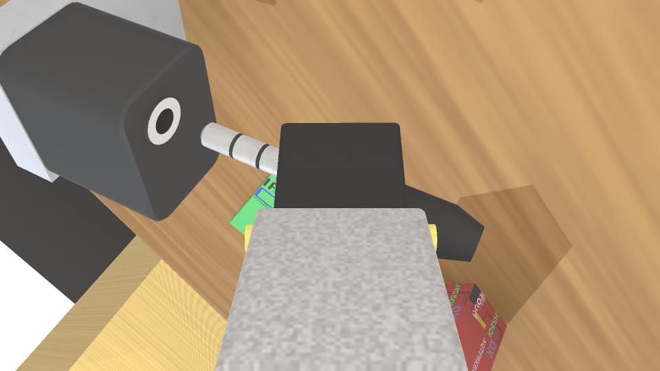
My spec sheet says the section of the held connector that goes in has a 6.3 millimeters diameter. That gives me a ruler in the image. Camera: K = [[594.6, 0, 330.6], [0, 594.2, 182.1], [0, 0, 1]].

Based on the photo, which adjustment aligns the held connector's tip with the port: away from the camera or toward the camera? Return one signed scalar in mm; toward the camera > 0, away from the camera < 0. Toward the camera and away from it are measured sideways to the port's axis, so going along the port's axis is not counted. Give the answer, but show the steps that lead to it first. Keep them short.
Tip at (205, 133), port at (164, 121)
Gap along the axis ≈ 10.8 mm
Pushed straight in, it lands at (170, 118)
Its miss has a component of 4.8 px away from the camera
Scale that way ≈ 2.26 px/mm
Offset = 4.8 / 2.26 = 2.1 mm
=> 2.1
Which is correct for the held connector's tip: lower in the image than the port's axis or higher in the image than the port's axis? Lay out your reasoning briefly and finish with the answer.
Tip at (205, 133), port at (164, 121)
Gap along the axis ≈ 10.8 mm
Pushed straight in, it lands at (170, 118)
Its miss has a component of 4.7 px up in the image
Scale that way ≈ 3.97 px/mm
Offset = 4.7 / 3.97 = 1.2 mm
=> Higher
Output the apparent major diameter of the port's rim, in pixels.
27 px
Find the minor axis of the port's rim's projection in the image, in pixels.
16 px
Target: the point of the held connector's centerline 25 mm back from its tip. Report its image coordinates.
(293, 168)
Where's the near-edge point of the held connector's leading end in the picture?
(201, 131)
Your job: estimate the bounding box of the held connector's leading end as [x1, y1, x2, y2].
[200, 124, 211, 141]
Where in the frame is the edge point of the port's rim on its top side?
(169, 108)
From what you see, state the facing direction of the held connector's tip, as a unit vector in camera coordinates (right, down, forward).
[-0.89, -0.36, 0.29]
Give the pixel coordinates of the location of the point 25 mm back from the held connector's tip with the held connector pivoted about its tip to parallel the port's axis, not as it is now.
(293, 168)
